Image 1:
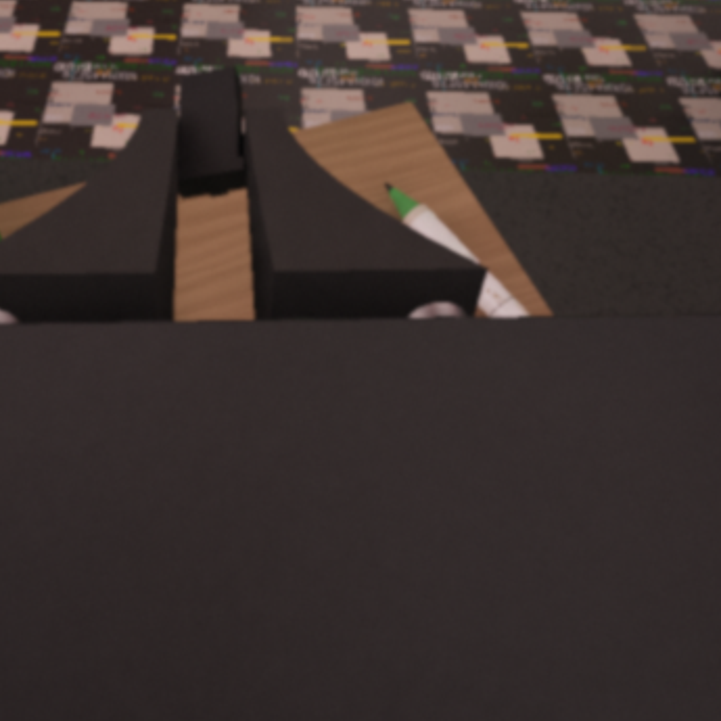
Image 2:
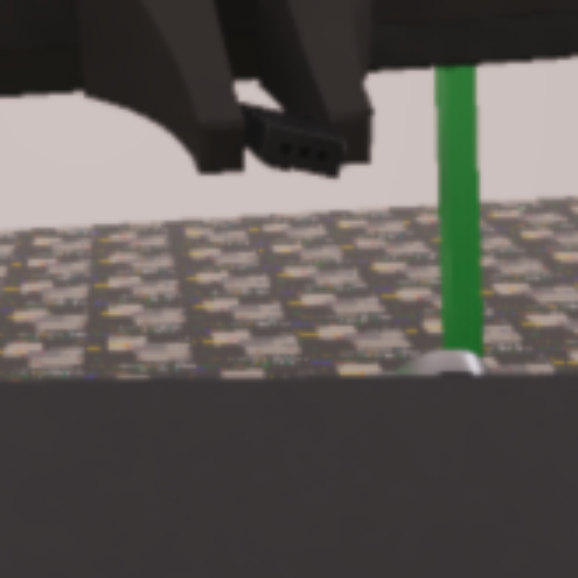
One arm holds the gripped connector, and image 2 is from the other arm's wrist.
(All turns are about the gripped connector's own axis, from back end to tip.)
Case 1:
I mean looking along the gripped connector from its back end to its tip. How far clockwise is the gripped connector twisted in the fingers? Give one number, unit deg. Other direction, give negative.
-16

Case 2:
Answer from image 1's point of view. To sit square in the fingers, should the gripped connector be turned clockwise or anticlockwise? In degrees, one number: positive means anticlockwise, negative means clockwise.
-16
